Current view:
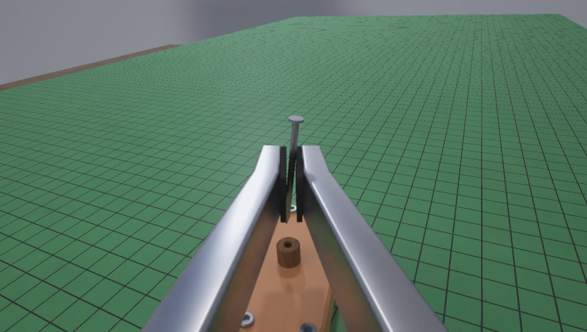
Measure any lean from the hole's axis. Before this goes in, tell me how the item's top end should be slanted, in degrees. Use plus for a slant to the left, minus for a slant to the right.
+7.8°
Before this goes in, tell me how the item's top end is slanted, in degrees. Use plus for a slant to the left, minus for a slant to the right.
-7.8°
